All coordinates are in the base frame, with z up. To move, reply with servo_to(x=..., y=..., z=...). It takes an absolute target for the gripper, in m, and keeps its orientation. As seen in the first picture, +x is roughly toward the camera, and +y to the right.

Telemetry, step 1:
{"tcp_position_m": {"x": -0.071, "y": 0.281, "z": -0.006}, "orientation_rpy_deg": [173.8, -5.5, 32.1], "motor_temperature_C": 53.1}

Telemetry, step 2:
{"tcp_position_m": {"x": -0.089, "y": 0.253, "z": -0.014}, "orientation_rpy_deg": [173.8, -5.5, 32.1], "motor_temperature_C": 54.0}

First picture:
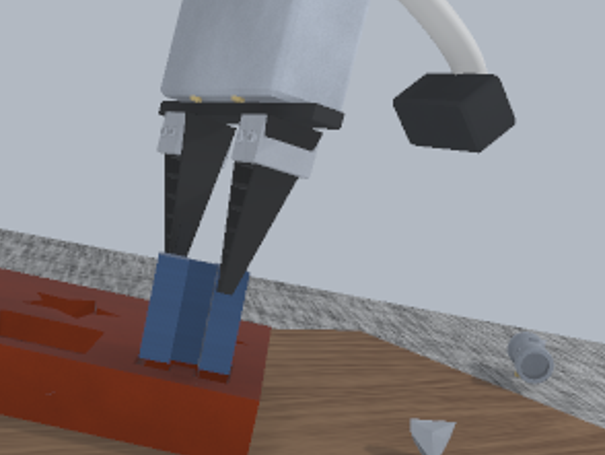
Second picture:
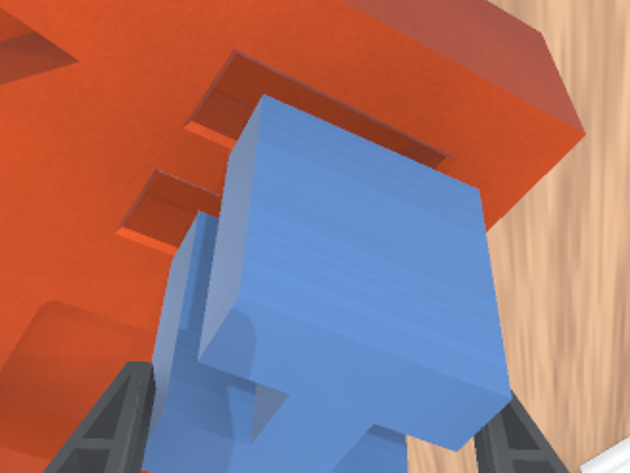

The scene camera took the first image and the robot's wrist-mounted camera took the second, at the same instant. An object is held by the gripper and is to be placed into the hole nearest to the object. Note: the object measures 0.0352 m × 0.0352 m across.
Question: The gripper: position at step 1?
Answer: {"x": -0.071, "y": 0.281, "z": -0.006}
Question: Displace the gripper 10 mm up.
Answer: servo_to(x=-0.089, y=0.253, z=-0.004)
